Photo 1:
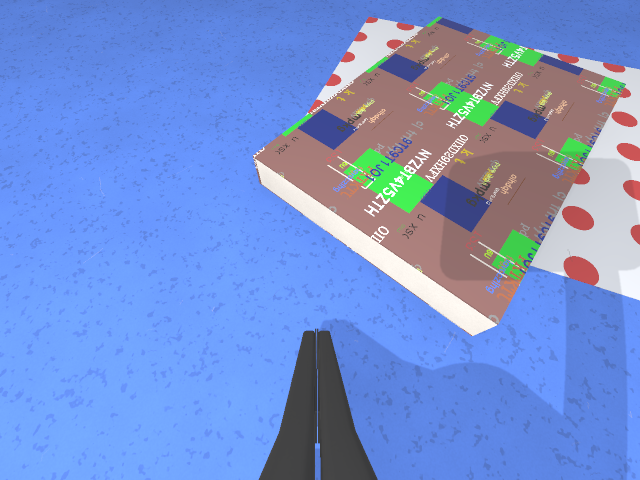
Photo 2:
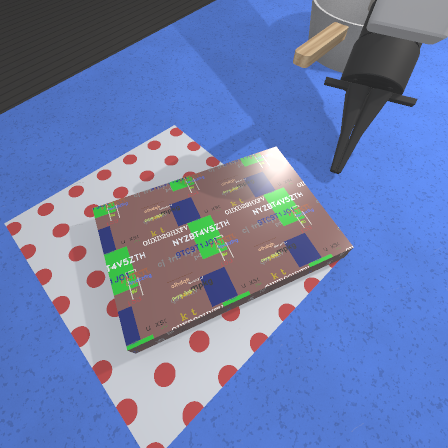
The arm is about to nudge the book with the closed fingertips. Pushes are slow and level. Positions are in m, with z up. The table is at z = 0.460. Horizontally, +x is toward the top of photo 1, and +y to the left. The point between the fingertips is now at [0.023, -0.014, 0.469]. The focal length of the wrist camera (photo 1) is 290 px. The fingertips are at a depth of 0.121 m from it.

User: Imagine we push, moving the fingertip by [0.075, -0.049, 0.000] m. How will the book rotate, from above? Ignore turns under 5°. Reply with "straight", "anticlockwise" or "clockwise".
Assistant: straight

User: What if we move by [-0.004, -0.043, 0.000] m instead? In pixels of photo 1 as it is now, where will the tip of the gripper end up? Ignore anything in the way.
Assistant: [420, 352]

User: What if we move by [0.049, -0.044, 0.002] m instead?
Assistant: [406, 239]

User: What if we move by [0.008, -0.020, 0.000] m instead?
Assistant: [363, 322]

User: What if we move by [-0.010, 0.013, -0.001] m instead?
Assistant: [285, 368]
